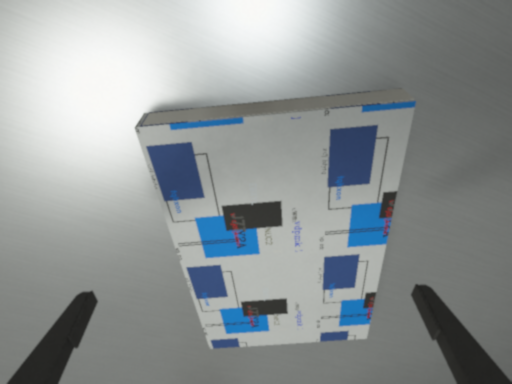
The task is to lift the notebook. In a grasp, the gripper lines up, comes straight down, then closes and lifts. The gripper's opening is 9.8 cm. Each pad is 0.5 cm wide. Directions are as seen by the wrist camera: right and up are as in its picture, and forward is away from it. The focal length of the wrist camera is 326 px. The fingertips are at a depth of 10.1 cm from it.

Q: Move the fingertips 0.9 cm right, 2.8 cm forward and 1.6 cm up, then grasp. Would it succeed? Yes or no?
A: Yes

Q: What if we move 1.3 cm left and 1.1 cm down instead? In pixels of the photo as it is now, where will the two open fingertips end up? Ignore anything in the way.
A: [53, 332] and [370, 325]
